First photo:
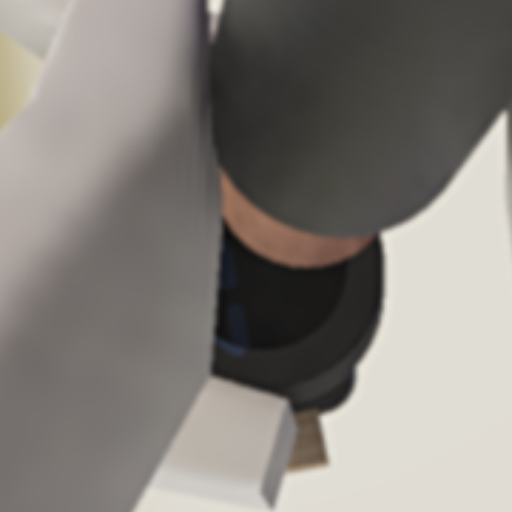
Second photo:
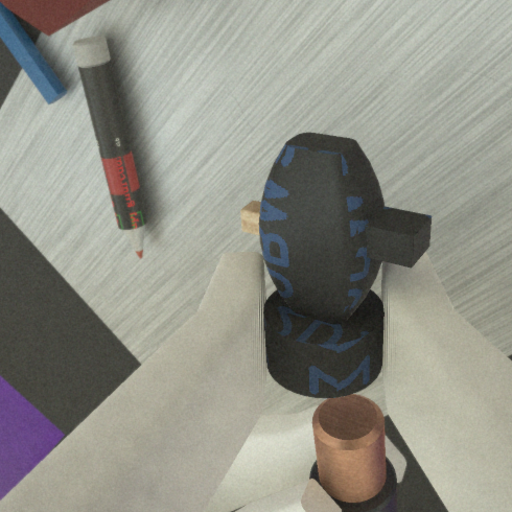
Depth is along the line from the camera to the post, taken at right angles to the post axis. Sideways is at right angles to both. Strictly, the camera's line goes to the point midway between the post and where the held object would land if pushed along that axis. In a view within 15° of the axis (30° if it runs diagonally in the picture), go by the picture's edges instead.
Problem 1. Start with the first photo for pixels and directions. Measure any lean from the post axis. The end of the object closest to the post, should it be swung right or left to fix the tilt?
It should be swung right.
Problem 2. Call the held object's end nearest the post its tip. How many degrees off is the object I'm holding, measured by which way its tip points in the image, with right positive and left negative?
-8°
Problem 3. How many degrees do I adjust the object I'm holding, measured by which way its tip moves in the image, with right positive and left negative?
8°
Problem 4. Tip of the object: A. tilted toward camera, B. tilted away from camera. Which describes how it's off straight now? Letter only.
A
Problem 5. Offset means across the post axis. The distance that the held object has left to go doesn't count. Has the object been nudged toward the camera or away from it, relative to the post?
Toward it
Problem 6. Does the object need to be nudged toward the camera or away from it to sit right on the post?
Away from it
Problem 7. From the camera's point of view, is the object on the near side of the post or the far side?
The near side.
